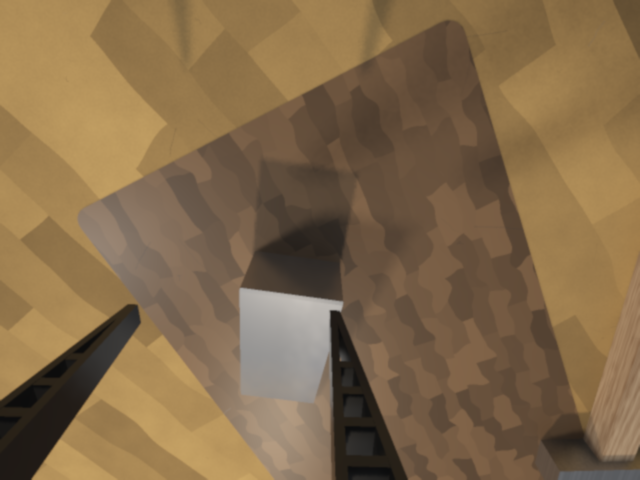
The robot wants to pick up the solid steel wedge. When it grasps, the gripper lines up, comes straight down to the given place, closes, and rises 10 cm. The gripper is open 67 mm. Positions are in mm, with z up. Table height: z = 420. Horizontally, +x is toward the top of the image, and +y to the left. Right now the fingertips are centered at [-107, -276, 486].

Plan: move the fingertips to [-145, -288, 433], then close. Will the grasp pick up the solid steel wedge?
Yes

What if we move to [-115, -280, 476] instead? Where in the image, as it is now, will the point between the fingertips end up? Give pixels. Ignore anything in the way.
[250, 319]

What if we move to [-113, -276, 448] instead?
[253, 278]

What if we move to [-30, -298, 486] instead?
[288, 77]

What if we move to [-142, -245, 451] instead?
[190, 336]
